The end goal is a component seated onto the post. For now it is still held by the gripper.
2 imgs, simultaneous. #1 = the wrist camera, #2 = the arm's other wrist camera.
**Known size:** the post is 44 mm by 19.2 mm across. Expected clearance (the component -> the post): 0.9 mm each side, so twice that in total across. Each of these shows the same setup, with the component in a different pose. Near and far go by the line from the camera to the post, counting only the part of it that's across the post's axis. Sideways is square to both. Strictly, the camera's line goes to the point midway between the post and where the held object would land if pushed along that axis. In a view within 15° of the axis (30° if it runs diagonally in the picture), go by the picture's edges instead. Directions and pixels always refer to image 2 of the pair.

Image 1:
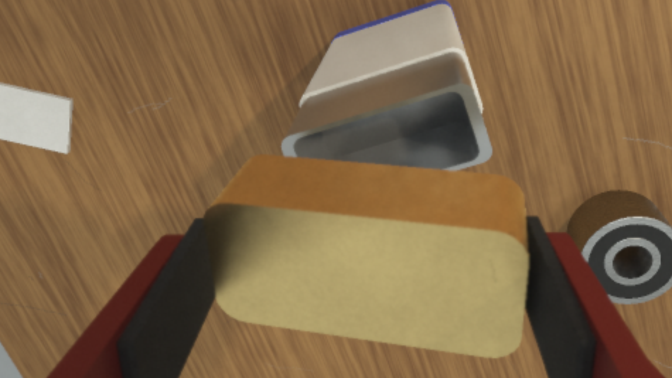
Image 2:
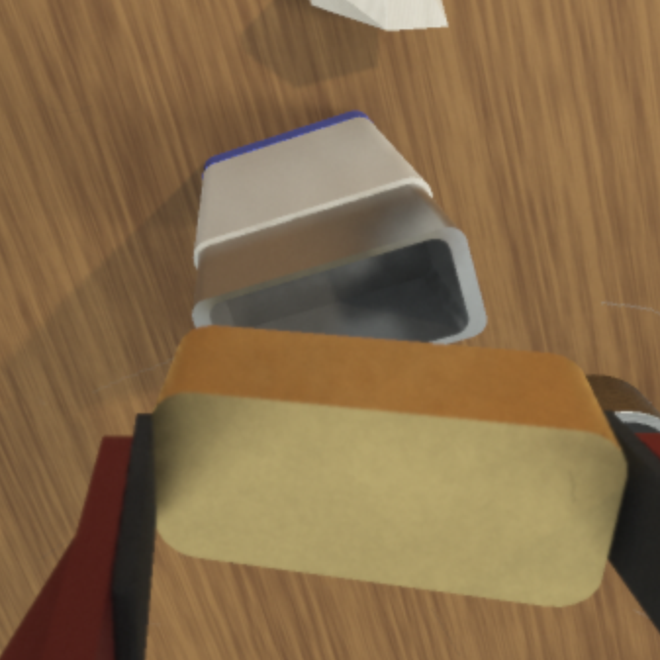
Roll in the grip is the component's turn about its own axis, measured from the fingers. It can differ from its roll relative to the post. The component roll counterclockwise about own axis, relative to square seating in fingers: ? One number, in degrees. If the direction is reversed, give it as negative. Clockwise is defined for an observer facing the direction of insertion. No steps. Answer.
+1
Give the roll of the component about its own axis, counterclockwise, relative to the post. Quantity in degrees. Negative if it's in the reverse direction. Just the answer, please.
-19
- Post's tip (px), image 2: (338, 318)
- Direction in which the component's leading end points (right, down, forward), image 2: [0.19, -0.37, 0.91]

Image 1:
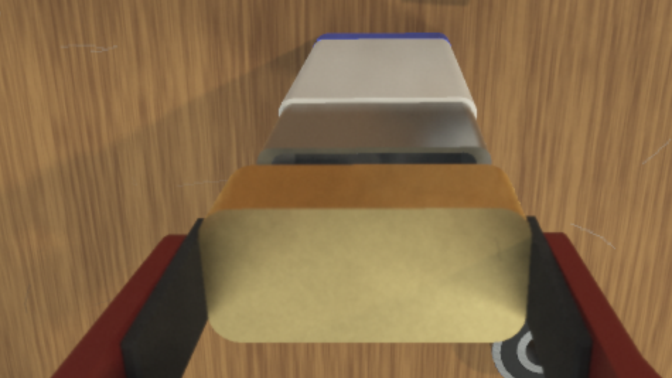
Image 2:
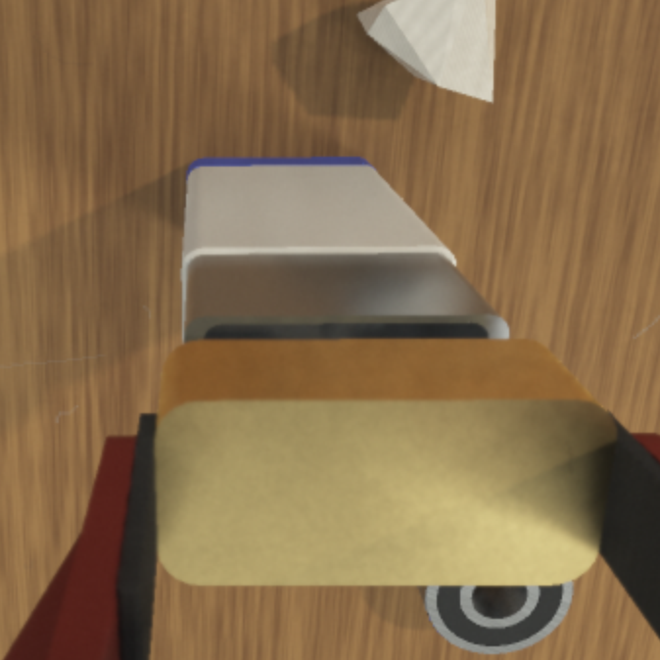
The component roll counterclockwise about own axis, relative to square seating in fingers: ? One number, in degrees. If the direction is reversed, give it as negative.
0
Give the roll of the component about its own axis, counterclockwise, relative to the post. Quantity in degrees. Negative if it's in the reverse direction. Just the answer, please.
0
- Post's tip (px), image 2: (344, 379)
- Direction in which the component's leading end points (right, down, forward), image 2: [0.01, -0.28, 0.96]

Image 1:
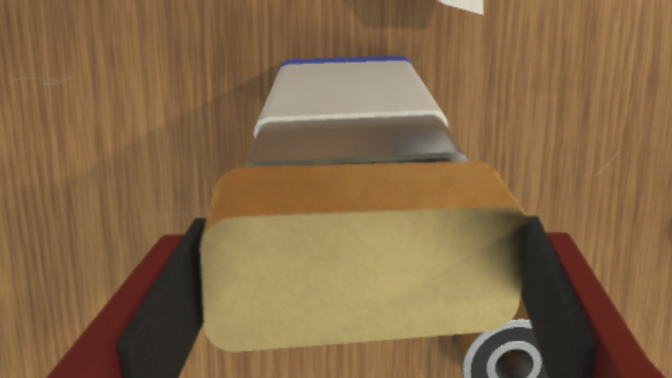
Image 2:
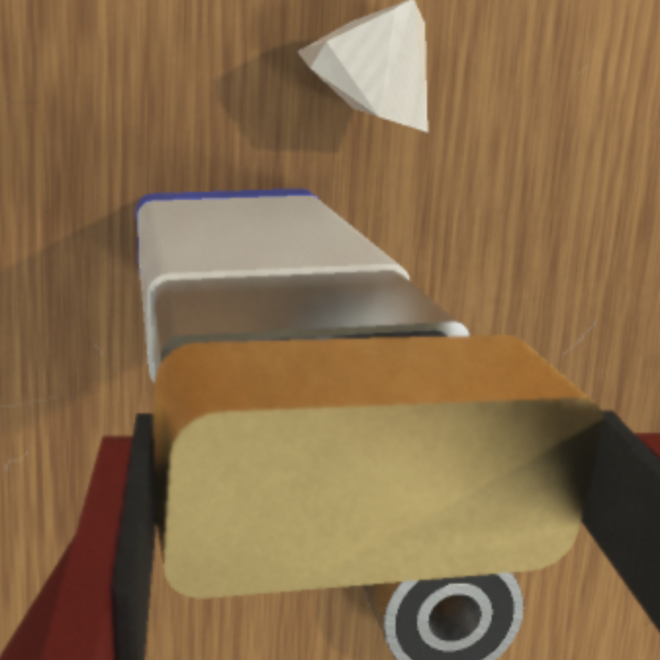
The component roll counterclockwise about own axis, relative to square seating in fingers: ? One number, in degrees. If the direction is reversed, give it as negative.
-4
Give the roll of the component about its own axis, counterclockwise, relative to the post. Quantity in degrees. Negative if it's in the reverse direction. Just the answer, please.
-4
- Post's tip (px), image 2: (316, 392)
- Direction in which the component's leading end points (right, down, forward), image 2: [-0.16, -0.32, 0.93]
